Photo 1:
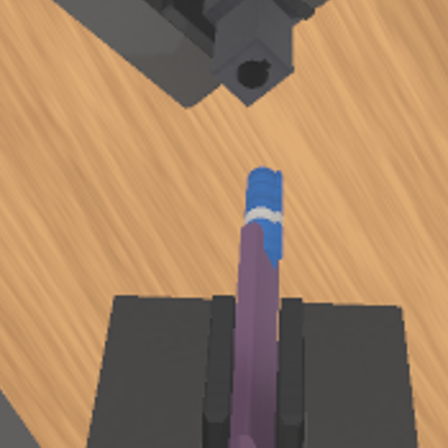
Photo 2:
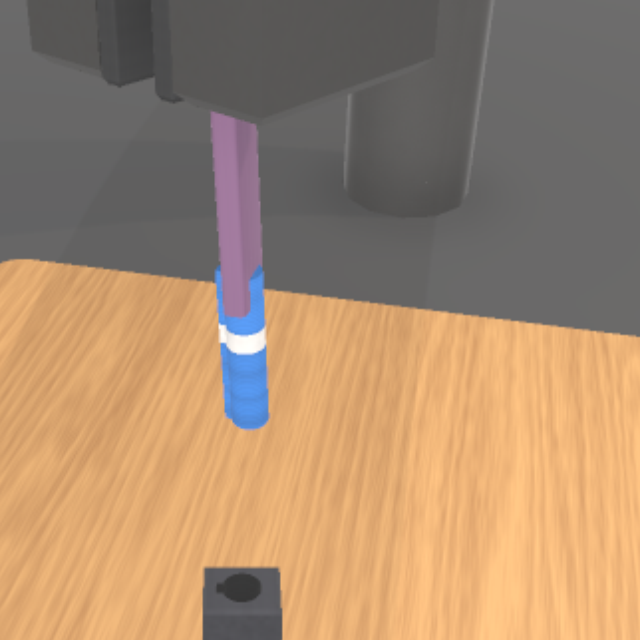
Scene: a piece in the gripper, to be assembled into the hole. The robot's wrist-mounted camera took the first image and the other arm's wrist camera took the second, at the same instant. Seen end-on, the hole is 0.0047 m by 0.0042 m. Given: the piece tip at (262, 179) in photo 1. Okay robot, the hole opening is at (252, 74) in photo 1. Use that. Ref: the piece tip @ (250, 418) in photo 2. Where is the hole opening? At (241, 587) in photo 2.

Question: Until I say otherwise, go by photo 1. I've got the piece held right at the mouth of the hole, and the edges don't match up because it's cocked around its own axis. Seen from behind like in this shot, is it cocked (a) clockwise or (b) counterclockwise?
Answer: a
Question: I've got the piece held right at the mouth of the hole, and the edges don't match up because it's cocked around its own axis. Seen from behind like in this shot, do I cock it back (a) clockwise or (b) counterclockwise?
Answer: b
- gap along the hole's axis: 18.6 mm
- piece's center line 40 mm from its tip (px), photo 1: (253, 417)
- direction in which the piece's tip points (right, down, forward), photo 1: [0.04, -0.33, 0.94]
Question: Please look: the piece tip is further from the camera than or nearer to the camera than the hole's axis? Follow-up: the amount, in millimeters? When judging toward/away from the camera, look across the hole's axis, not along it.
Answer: further, 3.2 mm
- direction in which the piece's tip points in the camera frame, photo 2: [0.05, 0.85, 0.53]
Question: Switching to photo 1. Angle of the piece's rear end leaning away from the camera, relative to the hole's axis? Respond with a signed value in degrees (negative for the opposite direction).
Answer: -4
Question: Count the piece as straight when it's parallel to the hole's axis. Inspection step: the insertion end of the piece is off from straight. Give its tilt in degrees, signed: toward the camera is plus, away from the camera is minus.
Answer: -4°
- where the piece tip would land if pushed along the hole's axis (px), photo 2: (251, 563)
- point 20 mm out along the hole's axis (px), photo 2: (240, 428)
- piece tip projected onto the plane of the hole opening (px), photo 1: (265, 96)
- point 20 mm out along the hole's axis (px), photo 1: (247, 162)
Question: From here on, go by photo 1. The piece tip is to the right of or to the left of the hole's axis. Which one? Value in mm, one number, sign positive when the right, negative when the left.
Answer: 1.8
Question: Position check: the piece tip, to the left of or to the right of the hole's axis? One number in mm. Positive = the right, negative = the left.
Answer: 1.8
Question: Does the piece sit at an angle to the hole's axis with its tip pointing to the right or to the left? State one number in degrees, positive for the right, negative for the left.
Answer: 0
